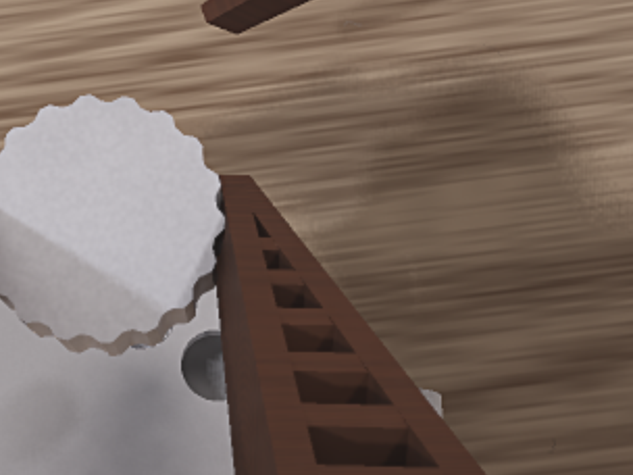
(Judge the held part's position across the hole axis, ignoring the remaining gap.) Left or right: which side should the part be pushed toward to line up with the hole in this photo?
right

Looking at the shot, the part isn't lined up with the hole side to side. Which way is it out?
Left

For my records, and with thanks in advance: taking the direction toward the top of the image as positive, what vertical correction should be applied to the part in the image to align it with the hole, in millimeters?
-2.7 mm

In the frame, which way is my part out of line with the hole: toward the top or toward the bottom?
top

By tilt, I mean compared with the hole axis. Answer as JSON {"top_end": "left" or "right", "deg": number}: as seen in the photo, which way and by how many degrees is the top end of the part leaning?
{"top_end": "left", "deg": 3}

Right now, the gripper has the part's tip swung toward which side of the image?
Right

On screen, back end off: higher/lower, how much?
Lower, 3°

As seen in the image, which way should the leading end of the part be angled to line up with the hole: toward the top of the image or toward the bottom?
bottom
